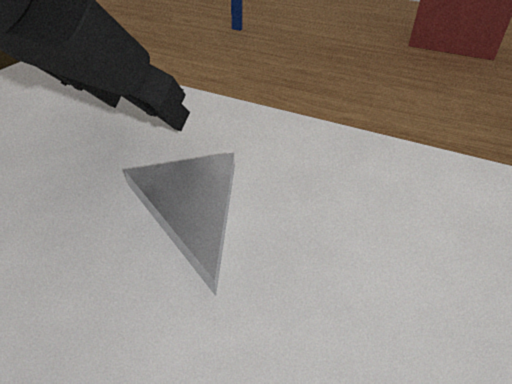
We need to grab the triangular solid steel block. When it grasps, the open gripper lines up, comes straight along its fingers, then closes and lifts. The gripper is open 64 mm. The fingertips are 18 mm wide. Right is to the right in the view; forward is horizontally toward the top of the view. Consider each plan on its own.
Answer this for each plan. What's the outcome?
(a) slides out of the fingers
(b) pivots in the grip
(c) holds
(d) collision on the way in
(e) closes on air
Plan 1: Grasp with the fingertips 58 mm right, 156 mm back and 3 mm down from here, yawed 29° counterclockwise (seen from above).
b
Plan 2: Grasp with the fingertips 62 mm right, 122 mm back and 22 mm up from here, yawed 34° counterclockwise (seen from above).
e
